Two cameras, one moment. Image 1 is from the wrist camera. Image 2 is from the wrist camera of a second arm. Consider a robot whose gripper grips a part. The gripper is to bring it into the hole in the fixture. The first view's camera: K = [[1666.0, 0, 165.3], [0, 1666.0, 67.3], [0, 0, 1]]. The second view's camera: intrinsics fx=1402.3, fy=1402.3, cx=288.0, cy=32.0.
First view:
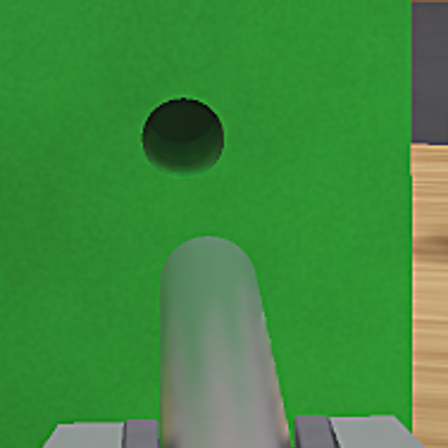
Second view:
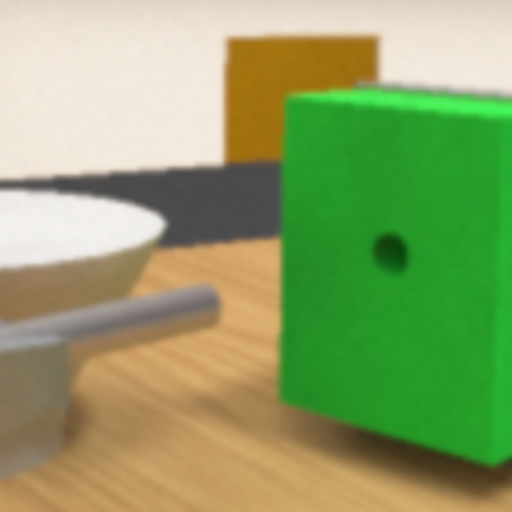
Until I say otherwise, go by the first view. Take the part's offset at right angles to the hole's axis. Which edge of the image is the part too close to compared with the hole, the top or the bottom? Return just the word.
bottom

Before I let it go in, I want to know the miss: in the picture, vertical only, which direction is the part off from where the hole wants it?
Down

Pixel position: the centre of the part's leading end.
(208, 283)

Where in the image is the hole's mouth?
(183, 138)

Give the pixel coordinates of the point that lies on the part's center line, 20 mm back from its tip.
(216, 365)

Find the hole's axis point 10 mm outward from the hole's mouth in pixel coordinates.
(184, 156)

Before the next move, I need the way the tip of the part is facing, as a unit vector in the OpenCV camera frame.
[0.00, -0.15, 0.99]

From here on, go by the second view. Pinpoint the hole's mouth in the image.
(390, 254)

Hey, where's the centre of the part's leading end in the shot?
(206, 306)

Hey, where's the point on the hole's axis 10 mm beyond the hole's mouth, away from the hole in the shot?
(358, 261)

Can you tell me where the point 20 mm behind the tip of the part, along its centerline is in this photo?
(117, 326)

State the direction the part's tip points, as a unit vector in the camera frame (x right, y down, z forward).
[0.67, -0.02, 0.75]

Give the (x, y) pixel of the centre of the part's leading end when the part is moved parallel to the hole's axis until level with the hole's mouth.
(395, 263)

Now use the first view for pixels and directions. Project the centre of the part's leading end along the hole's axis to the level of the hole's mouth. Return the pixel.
(194, 151)
